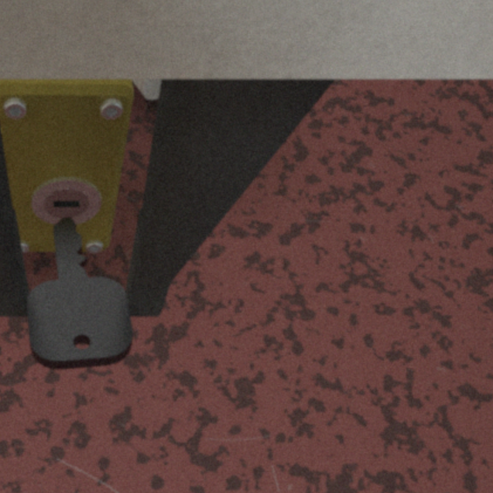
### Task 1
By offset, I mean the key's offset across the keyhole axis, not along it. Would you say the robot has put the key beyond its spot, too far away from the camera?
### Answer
No

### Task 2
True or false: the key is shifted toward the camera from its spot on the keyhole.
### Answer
True

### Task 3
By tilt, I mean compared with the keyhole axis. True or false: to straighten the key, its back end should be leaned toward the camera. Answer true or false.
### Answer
false

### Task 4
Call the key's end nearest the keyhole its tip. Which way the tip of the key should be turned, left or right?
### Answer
It should be turned to the right.

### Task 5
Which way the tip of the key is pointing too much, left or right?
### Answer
It points too much to the left.
